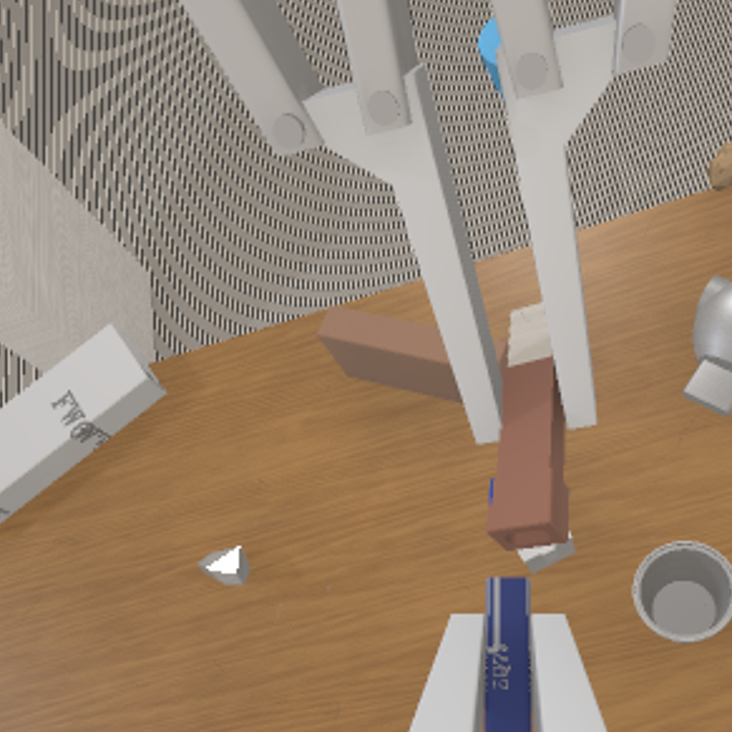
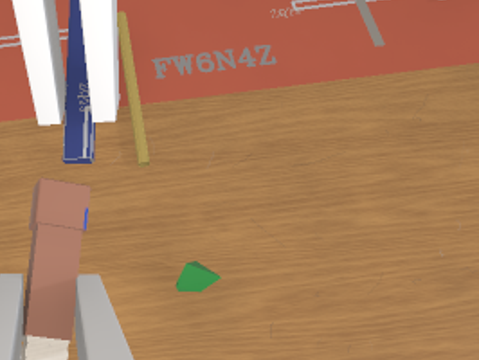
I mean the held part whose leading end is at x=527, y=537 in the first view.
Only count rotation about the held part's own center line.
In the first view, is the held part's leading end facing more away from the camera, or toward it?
Toward
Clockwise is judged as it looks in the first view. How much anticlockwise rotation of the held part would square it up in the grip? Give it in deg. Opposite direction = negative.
-12
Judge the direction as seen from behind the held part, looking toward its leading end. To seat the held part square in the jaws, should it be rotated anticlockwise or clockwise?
Anticlockwise
